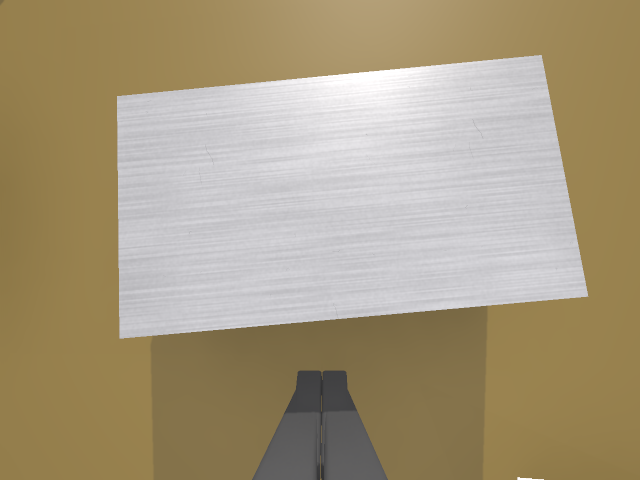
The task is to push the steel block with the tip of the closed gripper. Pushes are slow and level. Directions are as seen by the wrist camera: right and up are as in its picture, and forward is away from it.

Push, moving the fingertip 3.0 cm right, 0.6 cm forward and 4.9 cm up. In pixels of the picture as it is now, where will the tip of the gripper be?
(414, 219)

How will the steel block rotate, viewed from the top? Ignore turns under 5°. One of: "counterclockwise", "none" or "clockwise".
counterclockwise
